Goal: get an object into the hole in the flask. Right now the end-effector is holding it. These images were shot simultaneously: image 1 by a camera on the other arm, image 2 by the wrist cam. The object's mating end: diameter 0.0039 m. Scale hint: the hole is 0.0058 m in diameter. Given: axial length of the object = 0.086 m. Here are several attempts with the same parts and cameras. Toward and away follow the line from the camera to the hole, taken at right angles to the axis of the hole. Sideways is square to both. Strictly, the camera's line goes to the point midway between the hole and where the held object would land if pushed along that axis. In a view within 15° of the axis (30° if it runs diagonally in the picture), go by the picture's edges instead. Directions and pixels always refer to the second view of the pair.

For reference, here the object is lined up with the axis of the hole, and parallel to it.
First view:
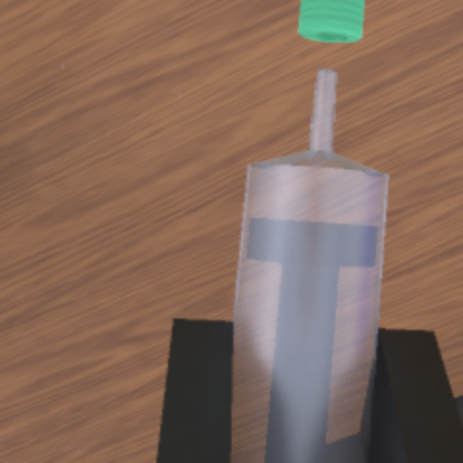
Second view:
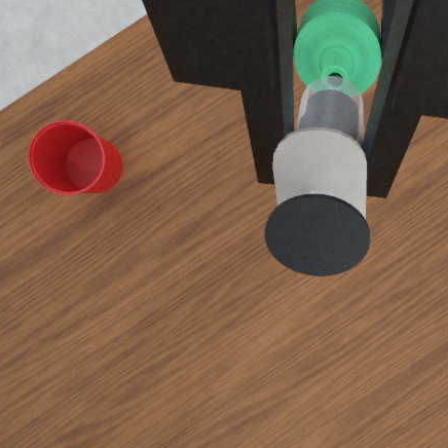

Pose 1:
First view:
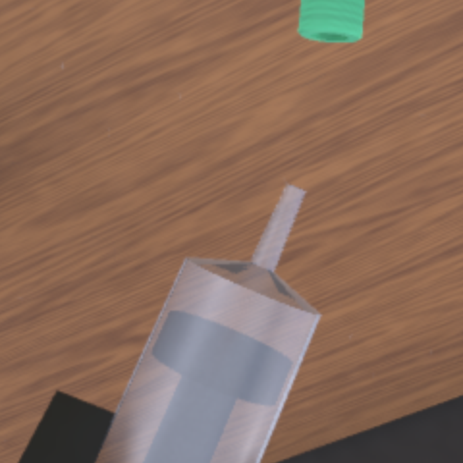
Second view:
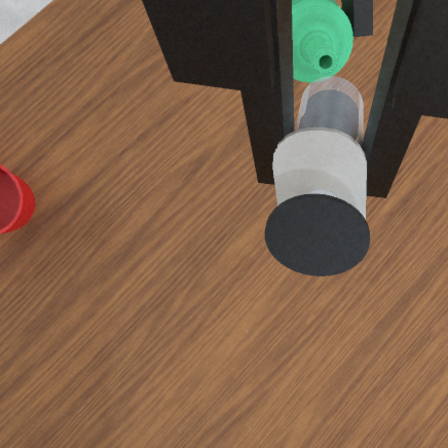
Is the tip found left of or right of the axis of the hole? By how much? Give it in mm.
2.0 mm left

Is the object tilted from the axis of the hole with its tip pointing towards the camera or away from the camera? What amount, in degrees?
10.6° away

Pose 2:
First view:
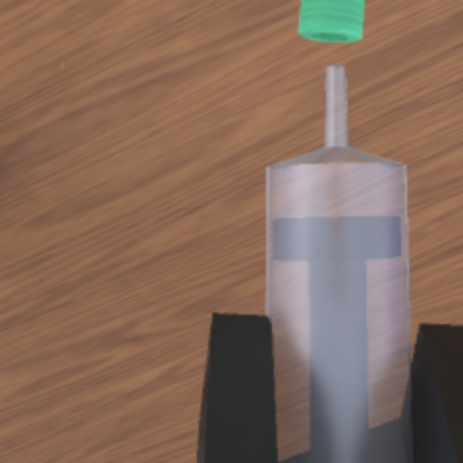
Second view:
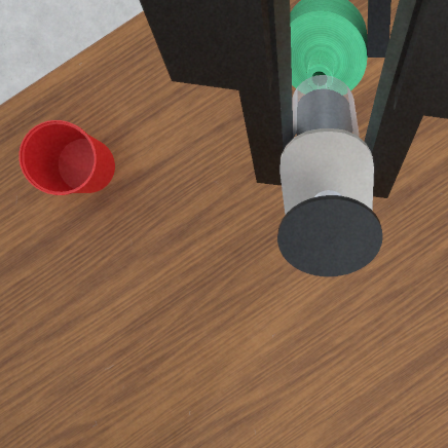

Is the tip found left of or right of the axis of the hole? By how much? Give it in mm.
1.3 mm right
